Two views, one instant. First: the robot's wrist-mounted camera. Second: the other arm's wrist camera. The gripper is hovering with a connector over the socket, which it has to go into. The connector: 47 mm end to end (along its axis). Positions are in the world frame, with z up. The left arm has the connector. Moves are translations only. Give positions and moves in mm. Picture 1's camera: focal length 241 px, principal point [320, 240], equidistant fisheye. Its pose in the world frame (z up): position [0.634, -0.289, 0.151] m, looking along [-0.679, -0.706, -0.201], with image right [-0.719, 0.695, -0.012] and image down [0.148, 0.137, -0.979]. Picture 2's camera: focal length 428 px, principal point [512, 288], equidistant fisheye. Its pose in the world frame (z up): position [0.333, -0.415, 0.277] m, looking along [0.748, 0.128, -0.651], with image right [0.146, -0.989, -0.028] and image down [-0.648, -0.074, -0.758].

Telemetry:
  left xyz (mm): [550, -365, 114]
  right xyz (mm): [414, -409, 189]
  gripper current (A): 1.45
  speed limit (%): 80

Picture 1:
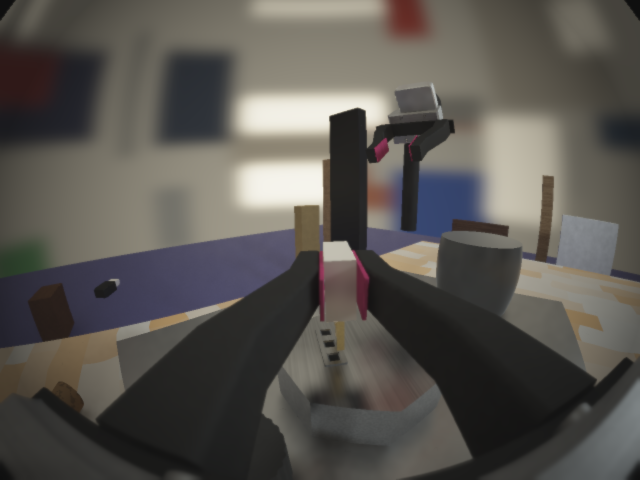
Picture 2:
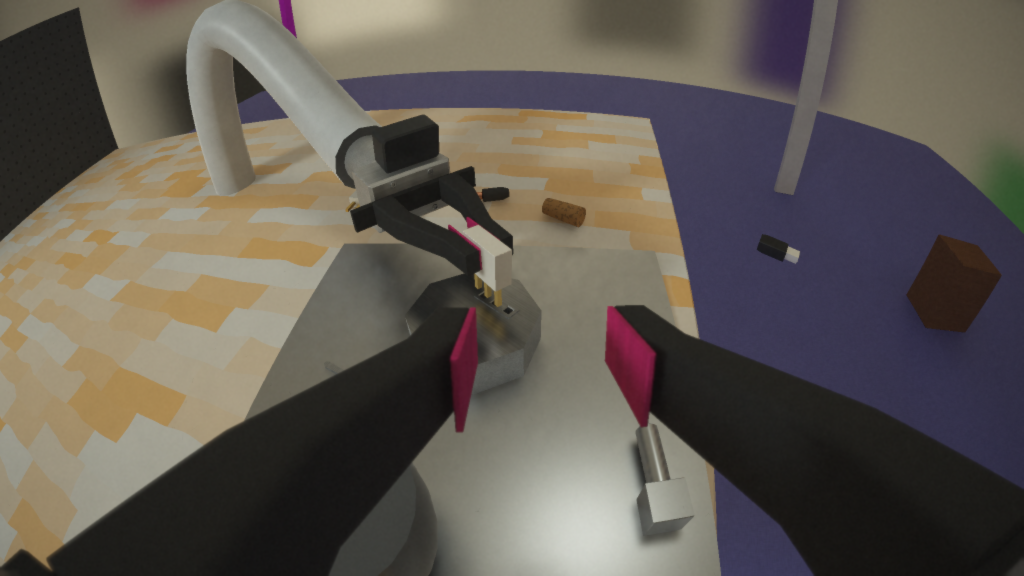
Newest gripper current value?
1.45 A
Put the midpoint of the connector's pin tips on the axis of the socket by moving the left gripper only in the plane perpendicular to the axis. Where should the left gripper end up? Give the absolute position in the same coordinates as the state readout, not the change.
[552, -370, 114]
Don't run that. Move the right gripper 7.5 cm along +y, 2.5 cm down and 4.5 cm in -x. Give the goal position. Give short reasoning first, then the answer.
Now at [414, -409, 189]
Move by [-45, 75, -25]
x: 414 - 45 = 369
y: -409 + 75 = -334
z: 189 - 25 = 164
Answer: [369, -334, 164]
